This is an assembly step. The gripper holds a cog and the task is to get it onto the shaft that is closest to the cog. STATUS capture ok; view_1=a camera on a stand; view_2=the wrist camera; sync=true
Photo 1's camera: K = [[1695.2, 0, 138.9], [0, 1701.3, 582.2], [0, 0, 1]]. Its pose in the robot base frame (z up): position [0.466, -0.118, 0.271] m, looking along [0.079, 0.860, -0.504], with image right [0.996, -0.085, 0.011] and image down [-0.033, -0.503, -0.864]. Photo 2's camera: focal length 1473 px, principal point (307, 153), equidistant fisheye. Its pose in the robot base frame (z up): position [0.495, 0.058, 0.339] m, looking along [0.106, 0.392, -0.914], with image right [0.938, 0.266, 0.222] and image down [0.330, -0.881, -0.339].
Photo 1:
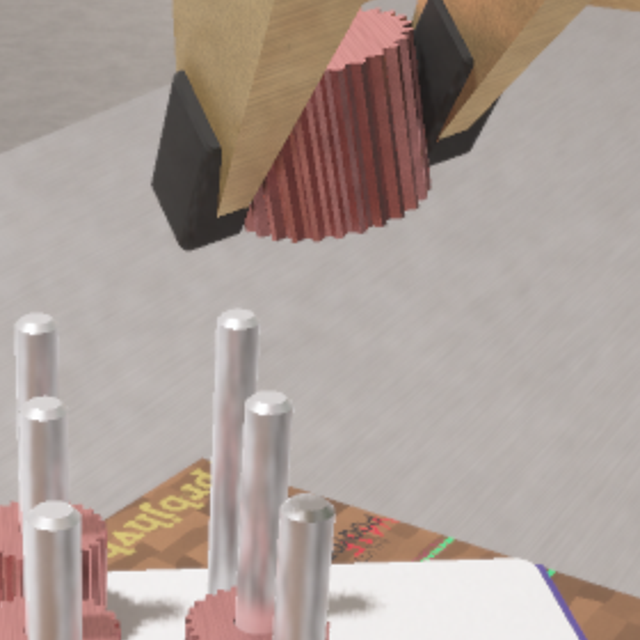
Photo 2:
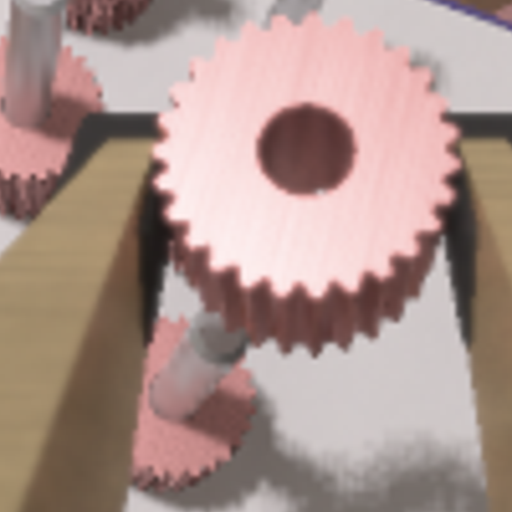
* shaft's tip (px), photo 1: (308, 502)
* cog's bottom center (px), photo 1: (333, 200)
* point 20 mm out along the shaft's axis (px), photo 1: (316, 381)
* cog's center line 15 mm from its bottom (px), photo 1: (318, 96)
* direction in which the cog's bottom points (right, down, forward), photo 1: [0.20, 0.81, 0.55]
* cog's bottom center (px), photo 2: (306, 229)
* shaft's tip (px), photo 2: (221, 332)
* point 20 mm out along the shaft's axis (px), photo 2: (249, 295)
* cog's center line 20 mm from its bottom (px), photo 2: (306, 158)
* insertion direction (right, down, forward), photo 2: [-0.22, 0.34, 0.91]
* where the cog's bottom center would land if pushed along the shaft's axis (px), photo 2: (227, 332)
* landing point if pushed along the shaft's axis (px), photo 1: (312, 501)

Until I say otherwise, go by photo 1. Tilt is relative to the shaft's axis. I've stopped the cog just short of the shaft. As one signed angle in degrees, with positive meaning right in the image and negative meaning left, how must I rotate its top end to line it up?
11.9°

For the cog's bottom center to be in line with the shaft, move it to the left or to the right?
left

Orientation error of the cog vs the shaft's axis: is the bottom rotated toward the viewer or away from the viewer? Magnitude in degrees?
away, 5.1°

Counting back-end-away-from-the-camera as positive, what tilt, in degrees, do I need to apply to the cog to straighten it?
5.1 degrees

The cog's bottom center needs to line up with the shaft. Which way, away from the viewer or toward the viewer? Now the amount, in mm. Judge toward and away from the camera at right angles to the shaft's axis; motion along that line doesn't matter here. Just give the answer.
0 mm

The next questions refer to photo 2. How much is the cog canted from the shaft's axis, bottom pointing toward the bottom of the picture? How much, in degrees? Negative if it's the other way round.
1.0
